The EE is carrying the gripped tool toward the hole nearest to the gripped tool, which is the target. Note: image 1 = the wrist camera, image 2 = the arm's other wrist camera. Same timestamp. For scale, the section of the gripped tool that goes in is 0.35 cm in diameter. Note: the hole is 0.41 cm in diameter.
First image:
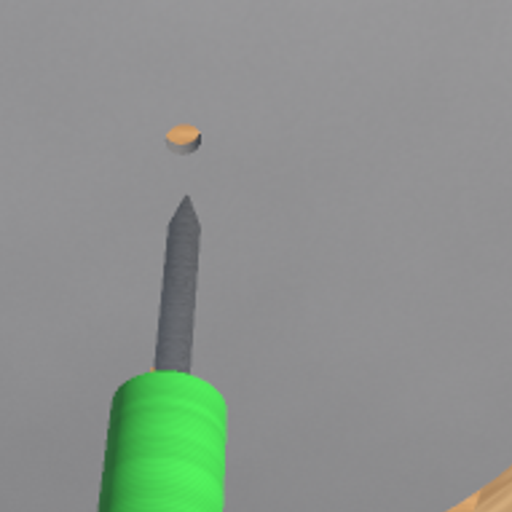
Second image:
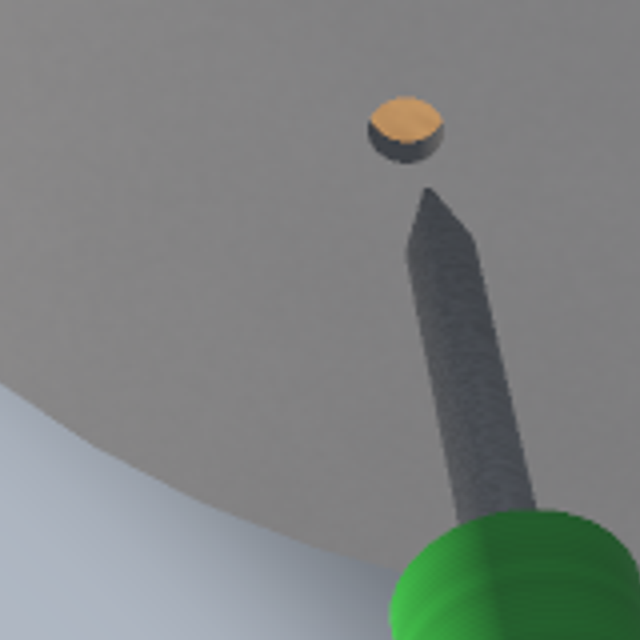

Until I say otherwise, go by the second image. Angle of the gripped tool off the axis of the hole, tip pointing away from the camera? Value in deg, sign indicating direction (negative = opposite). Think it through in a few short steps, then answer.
If it were straight, the gripped tool would be seen about 33° from end-on
It's seen about 35° from end-on
Its rear end leans 35 - 33 = 2° further from the camera, so its tip points nearer to the camera
Answer: -2

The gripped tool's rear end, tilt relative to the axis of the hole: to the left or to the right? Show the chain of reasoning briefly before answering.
Tip at (427, 191)
30 mm back along its center line: (512, 586)
If it were straight, that would be at (424, 579)
The difference has a component of 88.2 px to the right
At about 23.57 px/mm, that's 88.2 / 23.57 = 3.7 mm
Its rear end leans asin(3.7 / 30) = 7° that way, so its tip points to the left
Answer: Right

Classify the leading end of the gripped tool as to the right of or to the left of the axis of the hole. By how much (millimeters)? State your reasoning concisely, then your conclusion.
Tip at (427, 191), hole at (406, 131)
Gap along the axis ≈ 8.3 mm
Pushed straight in, it lands at (428, 106)
Its miss has a component of 21.9 px to the right
Scale that way ≈ 18.64 px/mm
Offset = 21.9 / 18.64 = 1.2 mm
Answer: Right, 1.2 mm

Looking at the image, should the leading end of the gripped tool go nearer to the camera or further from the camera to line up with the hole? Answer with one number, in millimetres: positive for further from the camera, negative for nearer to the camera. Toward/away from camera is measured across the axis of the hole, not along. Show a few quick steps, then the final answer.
The second image: tip at (427, 191), hole at (406, 131)
The first image: tip at (186, 196), hole at (183, 139)
Let g be the gap along the axis, d the offset away from the second image's camera, and s the offset to the right in the second image
s ≈ 1.2 mm
In the second image it looks 3.1 mm out along the axis: 0.53 g + 0.85 d - 0.01 s = 3.1
In the first image it looks 6.2 mm out along the axis: 0.55 g - 0.73 d + 0.4 s = 6.2
Solving: g = 8.3 mm, d = -1.5 mm
Answer: 1.5
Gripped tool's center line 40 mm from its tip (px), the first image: (162, 485)
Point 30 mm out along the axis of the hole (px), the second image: (399, 483)
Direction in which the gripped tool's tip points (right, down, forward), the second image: [-0.13, -0.63, 0.76]
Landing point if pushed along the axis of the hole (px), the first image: (182, 154)
